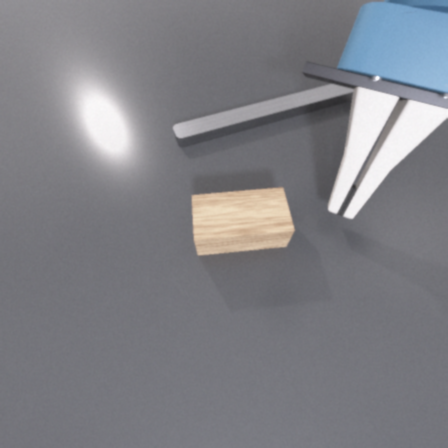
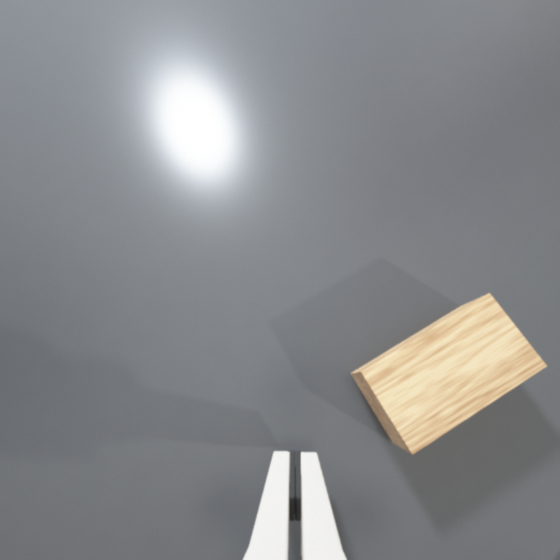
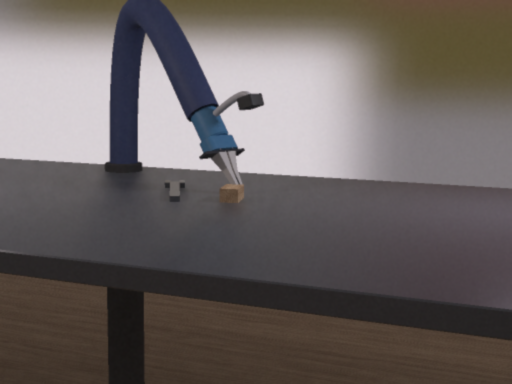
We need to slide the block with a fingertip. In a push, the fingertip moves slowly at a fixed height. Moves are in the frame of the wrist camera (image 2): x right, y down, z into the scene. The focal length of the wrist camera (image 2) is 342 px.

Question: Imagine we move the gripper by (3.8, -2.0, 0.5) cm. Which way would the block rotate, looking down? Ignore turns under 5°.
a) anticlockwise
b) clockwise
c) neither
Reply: c
